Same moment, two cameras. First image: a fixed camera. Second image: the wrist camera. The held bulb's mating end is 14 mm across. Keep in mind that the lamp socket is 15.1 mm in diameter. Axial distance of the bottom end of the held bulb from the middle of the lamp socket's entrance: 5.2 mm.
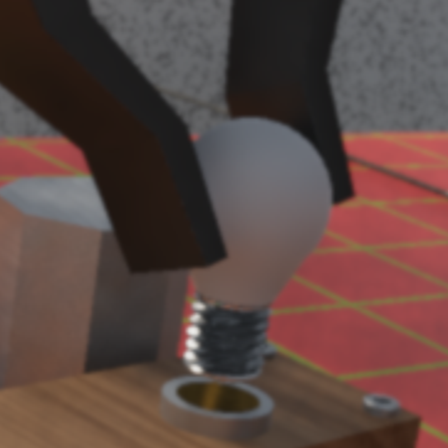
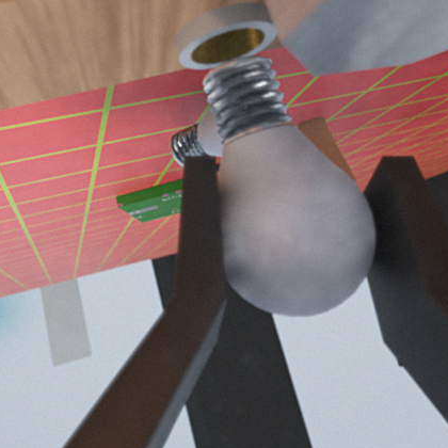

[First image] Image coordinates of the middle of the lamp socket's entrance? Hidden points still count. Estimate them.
(217, 396)
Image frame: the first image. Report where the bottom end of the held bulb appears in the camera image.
(222, 369)
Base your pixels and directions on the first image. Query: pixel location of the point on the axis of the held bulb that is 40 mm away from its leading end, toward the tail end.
(258, 146)
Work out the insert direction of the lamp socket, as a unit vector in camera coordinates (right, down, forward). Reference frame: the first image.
[-0.14, 0.95, 0.28]
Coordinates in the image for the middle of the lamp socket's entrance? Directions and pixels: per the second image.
(227, 47)
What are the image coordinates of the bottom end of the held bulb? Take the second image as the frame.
(236, 70)
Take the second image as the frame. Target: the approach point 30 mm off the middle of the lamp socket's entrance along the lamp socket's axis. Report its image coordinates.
(276, 197)
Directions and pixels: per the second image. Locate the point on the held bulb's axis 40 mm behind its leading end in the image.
(308, 286)
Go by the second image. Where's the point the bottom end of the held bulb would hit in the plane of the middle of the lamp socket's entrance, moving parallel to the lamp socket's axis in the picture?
(228, 46)
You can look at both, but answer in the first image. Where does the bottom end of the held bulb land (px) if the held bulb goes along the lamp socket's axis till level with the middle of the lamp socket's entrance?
(217, 396)
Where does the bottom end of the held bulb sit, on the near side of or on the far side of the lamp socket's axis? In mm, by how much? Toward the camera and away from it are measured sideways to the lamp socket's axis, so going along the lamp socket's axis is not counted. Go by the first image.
0 mm
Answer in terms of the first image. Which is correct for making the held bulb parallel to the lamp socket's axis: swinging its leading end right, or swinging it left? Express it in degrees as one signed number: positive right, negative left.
0
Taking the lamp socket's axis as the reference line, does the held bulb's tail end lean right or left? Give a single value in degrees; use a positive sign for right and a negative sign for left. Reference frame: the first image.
0
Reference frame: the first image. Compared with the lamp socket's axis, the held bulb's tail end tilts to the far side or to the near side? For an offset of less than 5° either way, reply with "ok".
ok
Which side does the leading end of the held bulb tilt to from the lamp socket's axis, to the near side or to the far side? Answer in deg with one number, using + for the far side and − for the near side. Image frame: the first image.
0
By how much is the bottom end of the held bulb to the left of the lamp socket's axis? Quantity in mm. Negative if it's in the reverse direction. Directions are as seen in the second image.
0
